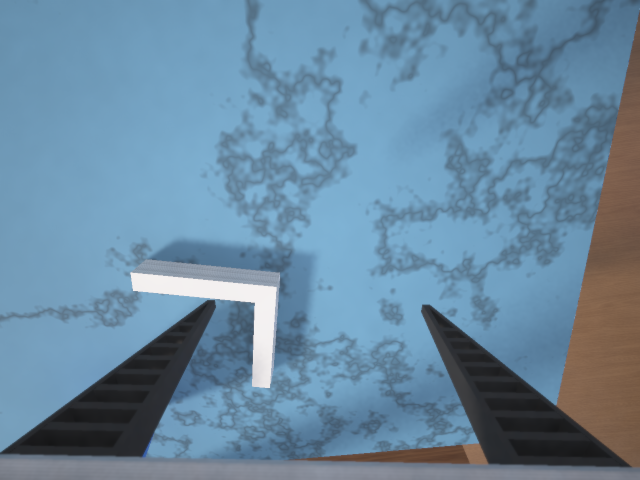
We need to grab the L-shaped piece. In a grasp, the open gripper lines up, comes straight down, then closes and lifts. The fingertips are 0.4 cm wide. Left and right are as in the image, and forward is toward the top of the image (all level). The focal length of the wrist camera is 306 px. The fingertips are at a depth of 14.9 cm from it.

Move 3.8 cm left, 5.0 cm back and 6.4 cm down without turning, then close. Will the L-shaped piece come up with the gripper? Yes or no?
Yes

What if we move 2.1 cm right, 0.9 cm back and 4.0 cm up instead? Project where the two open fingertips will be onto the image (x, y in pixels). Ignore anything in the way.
(241, 385) and (505, 391)

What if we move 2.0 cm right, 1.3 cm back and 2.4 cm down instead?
(266, 299) and (441, 303)

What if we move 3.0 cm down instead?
(232, 273) and (405, 276)

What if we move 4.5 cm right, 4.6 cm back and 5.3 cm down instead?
(312, 315) and (454, 318)

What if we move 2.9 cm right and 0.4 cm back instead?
(275, 311) and (479, 315)

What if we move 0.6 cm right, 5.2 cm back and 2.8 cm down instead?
(250, 347) and (407, 350)

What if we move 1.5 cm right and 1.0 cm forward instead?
(244, 286) and (456, 290)

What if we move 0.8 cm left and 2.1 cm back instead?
(205, 338) and (400, 342)
